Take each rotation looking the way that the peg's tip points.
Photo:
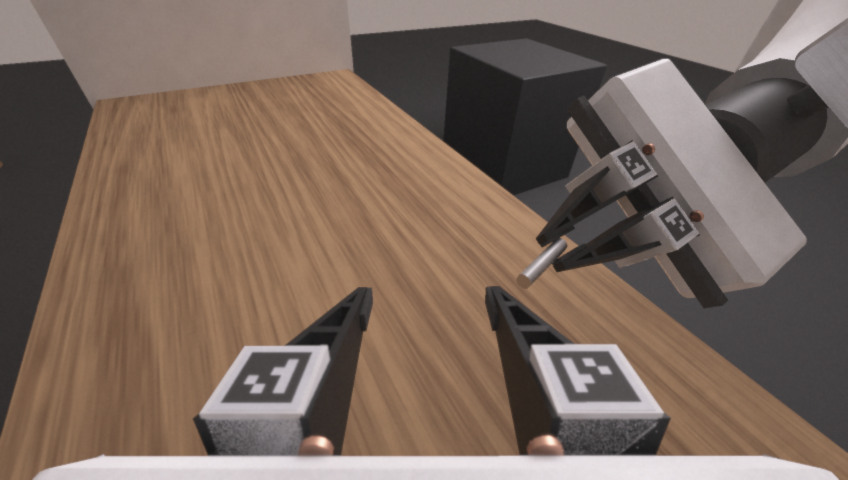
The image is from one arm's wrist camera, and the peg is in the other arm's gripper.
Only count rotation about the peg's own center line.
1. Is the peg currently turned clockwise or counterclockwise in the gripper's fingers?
Clockwise
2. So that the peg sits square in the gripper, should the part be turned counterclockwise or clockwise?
Counterclockwise
